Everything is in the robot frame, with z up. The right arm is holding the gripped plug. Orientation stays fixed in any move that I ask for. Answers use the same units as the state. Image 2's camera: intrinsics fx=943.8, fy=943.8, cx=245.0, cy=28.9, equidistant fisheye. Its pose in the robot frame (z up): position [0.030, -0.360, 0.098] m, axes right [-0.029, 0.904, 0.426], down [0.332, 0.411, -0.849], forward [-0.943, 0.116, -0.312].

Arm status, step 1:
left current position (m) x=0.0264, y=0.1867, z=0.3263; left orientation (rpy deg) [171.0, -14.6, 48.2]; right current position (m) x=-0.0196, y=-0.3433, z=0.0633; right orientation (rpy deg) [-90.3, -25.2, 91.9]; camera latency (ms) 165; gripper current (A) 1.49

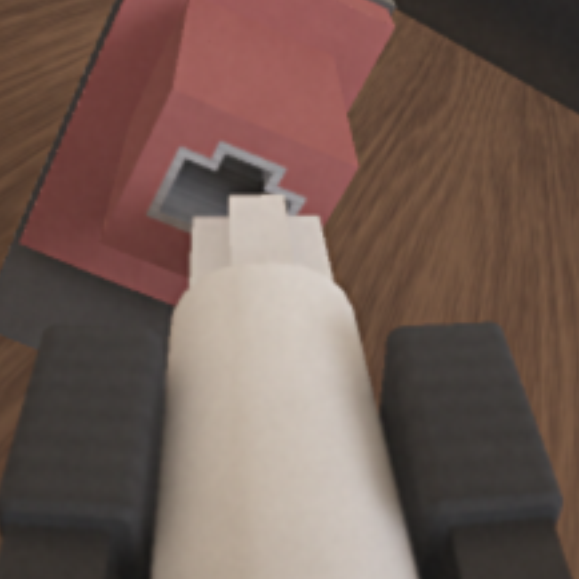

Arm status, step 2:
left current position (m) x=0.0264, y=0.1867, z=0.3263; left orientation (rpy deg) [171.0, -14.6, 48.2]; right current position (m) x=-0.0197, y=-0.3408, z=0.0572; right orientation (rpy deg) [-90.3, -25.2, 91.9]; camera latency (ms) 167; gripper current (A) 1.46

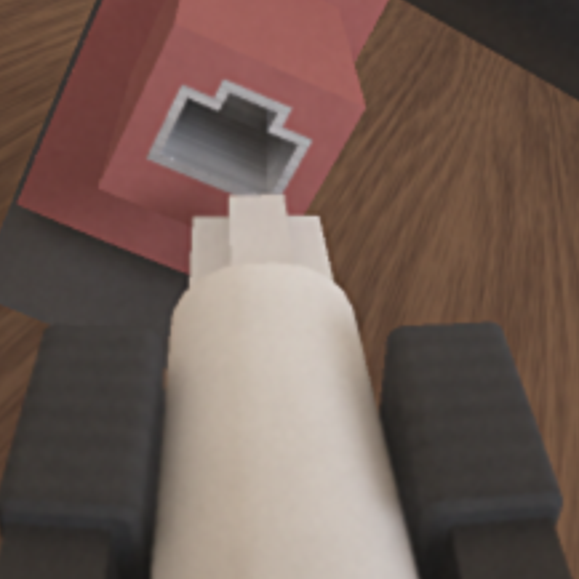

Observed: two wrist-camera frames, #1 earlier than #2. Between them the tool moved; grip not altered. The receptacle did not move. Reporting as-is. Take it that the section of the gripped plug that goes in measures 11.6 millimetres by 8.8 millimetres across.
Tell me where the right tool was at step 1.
x=-0.0196, y=-0.3433, z=0.0633
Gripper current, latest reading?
1.46 A
